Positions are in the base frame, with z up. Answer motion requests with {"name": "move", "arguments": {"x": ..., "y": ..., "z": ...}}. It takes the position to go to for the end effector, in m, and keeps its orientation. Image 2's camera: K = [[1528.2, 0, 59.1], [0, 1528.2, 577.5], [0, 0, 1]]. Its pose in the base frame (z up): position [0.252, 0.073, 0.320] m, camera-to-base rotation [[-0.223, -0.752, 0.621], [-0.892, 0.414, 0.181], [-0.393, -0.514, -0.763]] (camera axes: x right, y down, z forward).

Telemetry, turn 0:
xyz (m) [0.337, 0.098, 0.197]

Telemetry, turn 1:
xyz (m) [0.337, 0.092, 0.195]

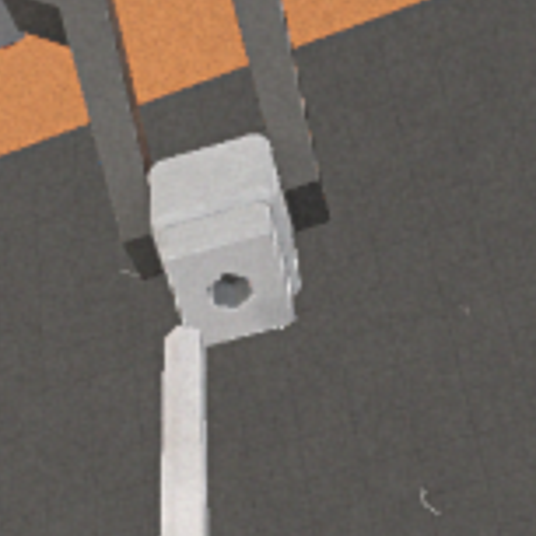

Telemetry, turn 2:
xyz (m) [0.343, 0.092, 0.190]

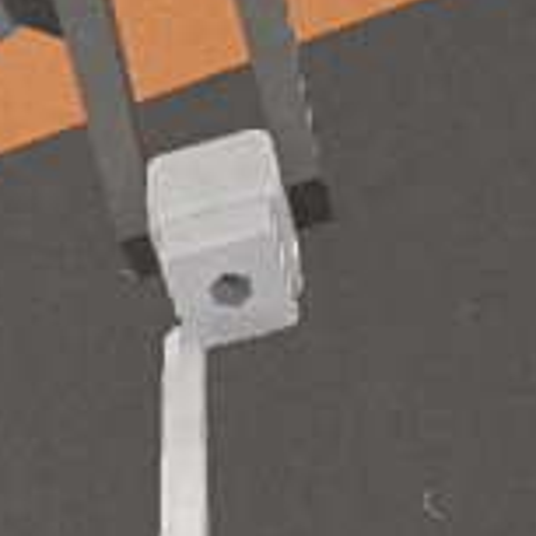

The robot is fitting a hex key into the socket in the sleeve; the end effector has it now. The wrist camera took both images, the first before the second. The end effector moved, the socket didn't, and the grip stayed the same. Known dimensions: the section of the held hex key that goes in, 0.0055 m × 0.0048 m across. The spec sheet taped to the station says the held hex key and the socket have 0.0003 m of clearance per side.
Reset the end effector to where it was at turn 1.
{"name": "move", "arguments": {"x": 0.337, "y": 0.092, "z": 0.195}}
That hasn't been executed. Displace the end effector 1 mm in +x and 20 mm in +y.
{"name": "move", "arguments": {"x": 0.344, "y": 0.112, "z": 0.190}}
